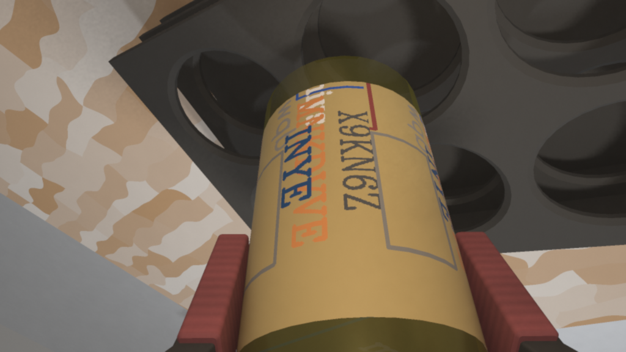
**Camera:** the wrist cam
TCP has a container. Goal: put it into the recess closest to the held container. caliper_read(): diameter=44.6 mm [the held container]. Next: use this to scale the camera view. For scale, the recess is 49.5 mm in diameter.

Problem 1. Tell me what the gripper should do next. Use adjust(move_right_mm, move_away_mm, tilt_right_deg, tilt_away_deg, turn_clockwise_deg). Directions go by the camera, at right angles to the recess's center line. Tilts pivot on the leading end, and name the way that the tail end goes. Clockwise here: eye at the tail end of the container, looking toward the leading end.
adjust(4.7, -10.4, -16, 0, 0)
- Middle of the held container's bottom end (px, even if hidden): (341, 118)
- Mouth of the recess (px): (376, 65)
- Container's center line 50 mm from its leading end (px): (352, 269)
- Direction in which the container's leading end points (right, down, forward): [0.00, -0.74, 0.67]
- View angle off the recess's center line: 30 deg
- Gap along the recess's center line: 17.1 mm
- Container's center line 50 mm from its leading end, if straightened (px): (289, 255)
